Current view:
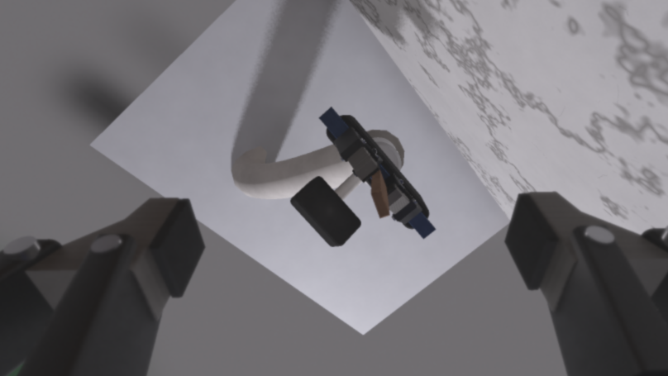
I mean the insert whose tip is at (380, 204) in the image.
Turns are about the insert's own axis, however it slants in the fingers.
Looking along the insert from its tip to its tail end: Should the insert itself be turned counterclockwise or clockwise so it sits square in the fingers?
counterclockwise
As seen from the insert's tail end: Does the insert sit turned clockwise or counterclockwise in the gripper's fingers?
counterclockwise
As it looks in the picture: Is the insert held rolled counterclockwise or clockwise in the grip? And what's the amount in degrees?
clockwise, 21°
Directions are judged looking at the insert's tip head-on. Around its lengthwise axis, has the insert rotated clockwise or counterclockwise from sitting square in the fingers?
clockwise
